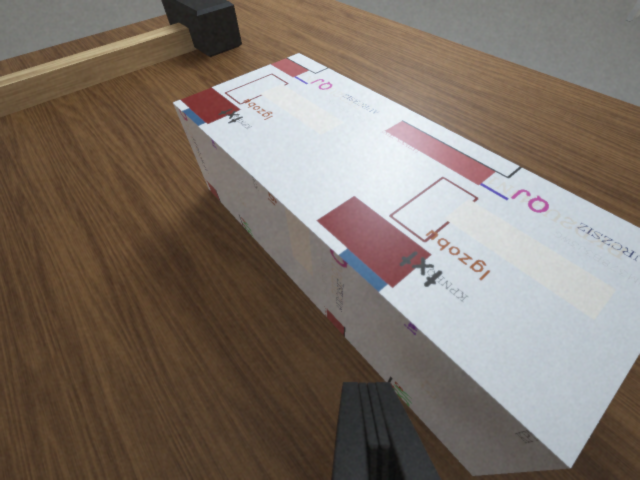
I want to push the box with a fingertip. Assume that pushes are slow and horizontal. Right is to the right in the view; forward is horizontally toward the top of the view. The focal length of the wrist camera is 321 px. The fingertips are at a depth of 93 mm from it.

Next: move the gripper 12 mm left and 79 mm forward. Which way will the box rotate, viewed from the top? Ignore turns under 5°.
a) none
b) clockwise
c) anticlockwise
a
